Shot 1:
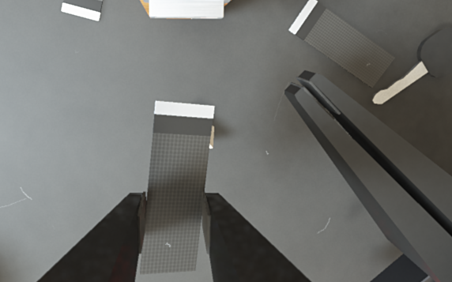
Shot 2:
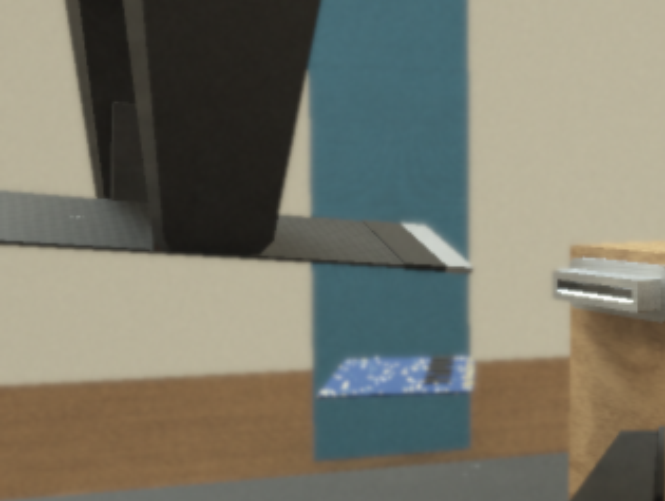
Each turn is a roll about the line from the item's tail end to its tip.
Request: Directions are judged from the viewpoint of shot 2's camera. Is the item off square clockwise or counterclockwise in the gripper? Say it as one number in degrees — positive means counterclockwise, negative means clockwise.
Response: -17
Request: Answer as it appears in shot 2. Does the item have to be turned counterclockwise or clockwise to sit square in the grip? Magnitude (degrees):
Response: Counterclockwise, 17 degrees
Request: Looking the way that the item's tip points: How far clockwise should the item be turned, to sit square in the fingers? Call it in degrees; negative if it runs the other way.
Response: -17
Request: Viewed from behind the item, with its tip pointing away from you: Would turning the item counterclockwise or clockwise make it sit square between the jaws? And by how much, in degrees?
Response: Counterclockwise, 17 degrees
